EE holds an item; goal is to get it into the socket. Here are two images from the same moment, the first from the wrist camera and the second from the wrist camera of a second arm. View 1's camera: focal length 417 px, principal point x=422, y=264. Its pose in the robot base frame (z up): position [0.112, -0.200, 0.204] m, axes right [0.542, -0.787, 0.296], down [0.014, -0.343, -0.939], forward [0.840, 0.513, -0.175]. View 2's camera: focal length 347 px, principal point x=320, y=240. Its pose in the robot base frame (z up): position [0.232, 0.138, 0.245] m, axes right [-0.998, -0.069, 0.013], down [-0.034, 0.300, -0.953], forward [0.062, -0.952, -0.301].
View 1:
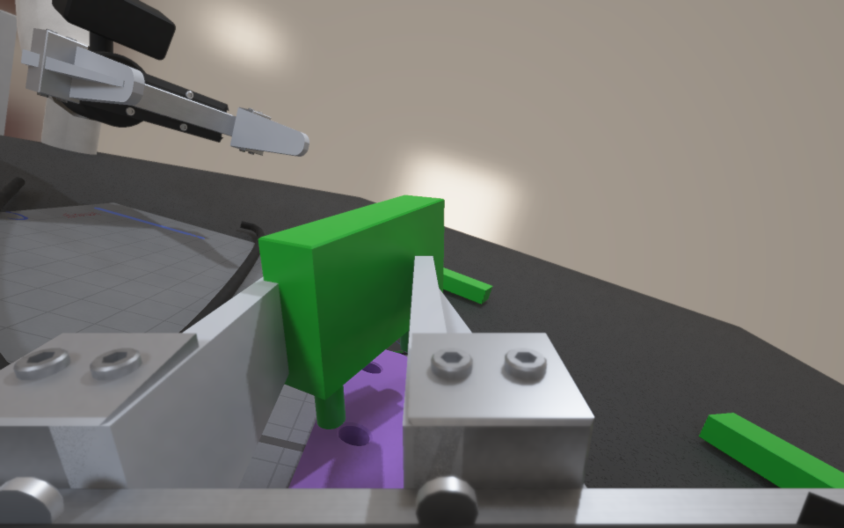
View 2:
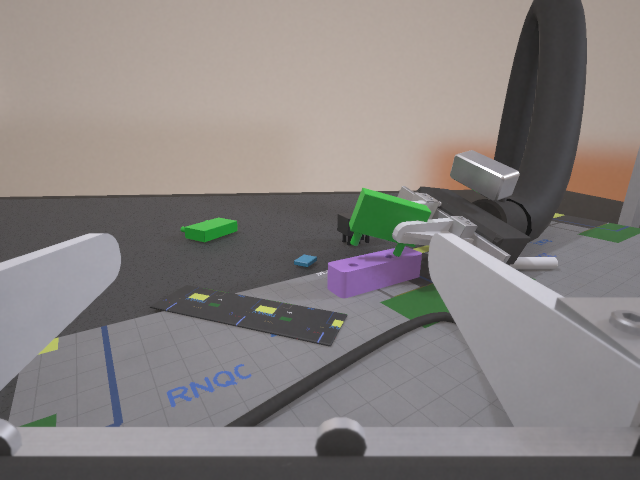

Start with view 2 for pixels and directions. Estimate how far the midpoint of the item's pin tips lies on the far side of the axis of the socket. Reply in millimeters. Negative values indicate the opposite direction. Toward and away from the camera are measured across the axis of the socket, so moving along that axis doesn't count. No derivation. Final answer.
+4.7
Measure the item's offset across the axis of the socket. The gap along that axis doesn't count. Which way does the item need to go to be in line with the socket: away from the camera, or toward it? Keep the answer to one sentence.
It needs to go toward the camera.
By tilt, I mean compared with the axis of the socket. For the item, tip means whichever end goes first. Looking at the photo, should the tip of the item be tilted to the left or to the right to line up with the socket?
To the right.
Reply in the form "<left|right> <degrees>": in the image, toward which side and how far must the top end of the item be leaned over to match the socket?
left 18
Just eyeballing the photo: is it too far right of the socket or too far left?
It's too far right.
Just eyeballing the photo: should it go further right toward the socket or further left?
It should go further left.
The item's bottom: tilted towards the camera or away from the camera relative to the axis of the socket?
away
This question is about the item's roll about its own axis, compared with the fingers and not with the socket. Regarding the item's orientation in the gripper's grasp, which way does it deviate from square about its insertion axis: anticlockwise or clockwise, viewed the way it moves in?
Clockwise
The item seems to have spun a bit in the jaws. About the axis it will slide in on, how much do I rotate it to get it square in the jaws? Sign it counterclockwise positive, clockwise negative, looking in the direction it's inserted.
28°
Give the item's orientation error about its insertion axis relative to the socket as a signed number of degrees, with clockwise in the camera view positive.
28°
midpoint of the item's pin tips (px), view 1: x=376, y=379
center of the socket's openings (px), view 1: x=363, y=395
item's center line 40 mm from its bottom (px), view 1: x=371, y=241
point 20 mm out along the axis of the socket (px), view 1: x=382, y=332
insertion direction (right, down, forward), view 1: [-0.30, 0.94, 0.17]
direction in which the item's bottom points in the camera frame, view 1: [0.00, 0.95, 0.33]
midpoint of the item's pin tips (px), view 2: x=375, y=249
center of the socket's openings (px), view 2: x=372, y=260
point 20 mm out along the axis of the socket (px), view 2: x=373, y=237
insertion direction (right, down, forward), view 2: [-0.01, 0.95, 0.30]
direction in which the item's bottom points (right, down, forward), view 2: [-0.29, 0.84, 0.45]
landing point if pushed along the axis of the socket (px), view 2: x=374, y=258
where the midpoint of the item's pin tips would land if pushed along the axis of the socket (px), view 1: x=368, y=405
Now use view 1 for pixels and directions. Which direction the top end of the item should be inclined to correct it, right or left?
It should be inclined to the right.
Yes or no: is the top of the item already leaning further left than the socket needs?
yes
